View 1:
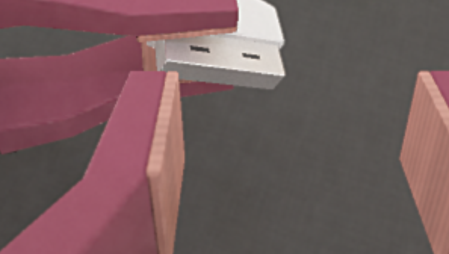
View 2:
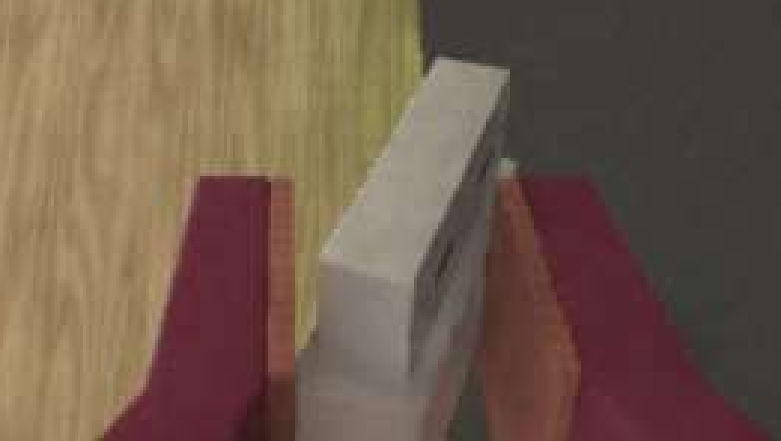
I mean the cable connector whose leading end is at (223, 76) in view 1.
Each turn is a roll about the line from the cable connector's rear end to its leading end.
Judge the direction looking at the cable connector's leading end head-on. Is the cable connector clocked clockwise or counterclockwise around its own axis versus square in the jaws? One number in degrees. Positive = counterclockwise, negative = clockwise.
-22
